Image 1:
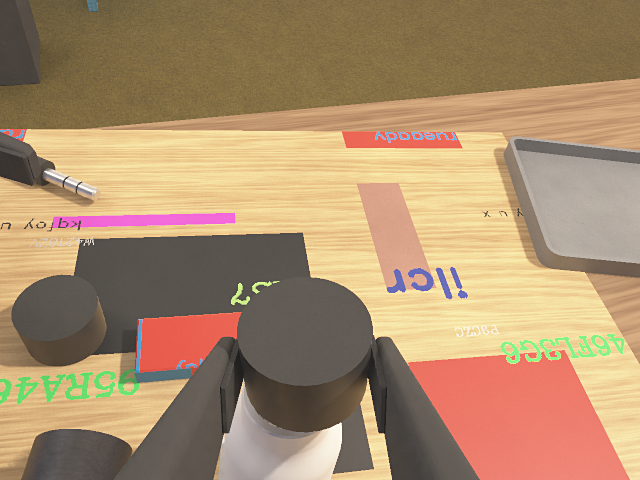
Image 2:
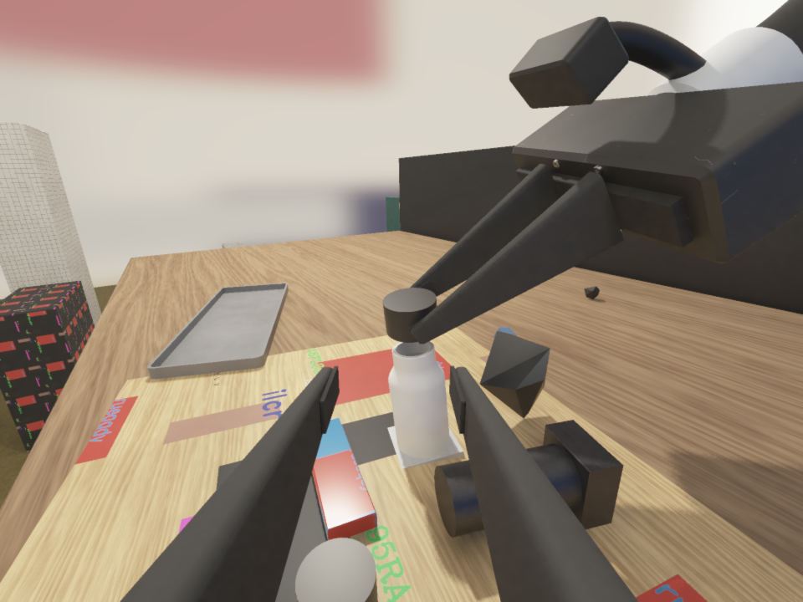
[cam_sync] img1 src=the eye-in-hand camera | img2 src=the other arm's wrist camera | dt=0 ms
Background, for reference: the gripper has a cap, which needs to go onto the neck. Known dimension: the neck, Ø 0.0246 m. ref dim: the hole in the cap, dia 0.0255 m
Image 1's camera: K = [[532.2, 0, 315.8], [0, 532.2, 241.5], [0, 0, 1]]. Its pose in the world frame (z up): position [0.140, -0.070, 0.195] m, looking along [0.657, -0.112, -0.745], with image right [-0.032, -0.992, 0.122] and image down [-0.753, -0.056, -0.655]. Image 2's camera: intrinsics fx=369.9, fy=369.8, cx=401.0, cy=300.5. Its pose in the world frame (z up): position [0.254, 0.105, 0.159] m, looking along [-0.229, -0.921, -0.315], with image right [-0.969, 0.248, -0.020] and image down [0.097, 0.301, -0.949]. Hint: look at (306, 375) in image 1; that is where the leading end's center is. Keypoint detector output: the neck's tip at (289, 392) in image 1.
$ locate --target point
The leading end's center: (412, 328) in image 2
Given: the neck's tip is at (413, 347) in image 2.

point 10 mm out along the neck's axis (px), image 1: (293, 371)
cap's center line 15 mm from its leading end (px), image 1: (305, 337)
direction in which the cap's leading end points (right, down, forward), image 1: [0.00, 0.73, 0.68]
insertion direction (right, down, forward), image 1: [-0.12, 0.72, 0.68]
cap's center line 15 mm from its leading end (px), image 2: (409, 305)
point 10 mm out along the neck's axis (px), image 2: (411, 331)
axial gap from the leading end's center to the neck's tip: 10 mm
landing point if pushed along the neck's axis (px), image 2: (413, 345)
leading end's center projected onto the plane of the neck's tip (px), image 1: (301, 397)
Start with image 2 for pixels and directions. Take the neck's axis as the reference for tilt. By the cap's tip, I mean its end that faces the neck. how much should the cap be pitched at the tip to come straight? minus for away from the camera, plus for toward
+7°
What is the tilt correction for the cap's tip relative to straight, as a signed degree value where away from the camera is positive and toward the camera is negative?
-7°
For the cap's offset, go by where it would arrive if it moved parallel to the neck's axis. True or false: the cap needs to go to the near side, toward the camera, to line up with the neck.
True
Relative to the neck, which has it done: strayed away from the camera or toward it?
away
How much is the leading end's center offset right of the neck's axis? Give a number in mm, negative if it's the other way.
1
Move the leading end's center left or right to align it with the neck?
left
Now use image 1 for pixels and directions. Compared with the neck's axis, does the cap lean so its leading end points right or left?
right
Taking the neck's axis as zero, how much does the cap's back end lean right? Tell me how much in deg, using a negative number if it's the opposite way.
-7
